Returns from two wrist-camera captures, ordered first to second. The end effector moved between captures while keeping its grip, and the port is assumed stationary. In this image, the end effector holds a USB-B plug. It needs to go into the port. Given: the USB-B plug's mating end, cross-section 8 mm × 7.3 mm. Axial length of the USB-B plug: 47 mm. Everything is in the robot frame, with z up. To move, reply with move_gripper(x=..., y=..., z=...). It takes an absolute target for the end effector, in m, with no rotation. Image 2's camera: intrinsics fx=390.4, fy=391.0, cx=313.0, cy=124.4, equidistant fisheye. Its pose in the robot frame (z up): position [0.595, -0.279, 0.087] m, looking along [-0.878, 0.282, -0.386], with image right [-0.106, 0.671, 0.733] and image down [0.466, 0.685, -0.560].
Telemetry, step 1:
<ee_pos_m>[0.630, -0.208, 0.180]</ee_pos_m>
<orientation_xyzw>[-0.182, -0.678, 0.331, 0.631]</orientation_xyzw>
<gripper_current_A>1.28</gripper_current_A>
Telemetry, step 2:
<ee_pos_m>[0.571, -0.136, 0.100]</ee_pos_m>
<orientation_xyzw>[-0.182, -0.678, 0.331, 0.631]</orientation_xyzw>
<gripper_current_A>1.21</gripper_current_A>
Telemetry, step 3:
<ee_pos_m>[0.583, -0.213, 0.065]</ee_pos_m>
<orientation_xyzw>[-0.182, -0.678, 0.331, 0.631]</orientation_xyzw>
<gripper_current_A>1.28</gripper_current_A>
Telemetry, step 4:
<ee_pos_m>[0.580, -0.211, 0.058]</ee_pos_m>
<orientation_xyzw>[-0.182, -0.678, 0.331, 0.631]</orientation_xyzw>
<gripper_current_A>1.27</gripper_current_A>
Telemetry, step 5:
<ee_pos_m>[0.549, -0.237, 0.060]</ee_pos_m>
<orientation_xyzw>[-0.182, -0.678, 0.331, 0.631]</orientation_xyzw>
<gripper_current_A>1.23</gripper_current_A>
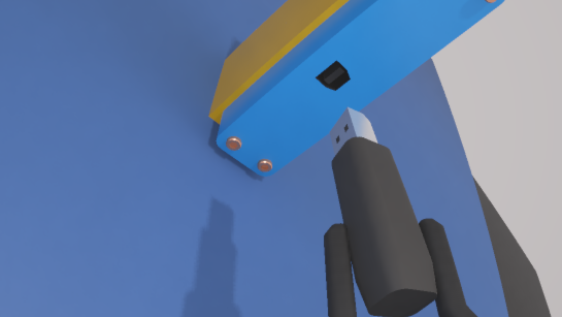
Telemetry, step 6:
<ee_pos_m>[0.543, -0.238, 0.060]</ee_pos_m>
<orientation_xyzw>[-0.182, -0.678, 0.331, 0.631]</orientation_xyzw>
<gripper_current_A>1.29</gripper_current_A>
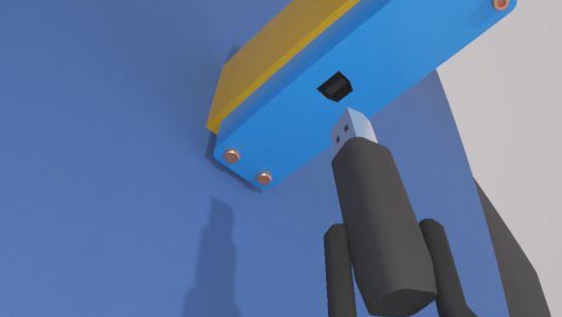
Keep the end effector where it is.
move_gripper(x=0.543, y=-0.238, z=0.060)
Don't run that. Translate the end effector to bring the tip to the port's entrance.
move_gripper(x=0.522, y=-0.241, z=0.057)
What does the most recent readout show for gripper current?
1.29 A
